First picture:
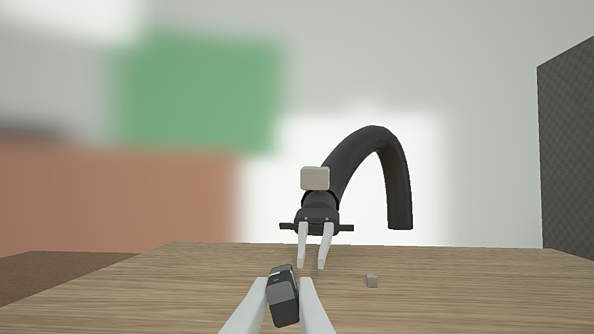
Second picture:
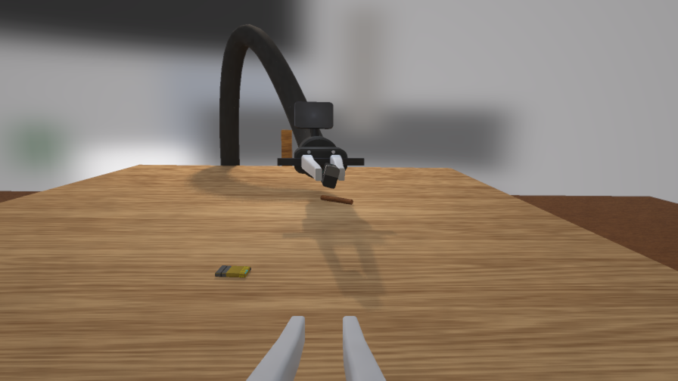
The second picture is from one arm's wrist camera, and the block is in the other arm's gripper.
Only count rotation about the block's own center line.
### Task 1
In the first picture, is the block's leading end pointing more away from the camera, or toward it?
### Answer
Away
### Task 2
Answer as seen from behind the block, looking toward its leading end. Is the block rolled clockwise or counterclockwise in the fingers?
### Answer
Counterclockwise
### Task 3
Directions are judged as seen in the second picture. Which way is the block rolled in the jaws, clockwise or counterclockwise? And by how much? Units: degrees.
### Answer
Clockwise, 16 degrees
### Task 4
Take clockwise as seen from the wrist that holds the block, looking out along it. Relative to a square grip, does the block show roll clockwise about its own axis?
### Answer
No
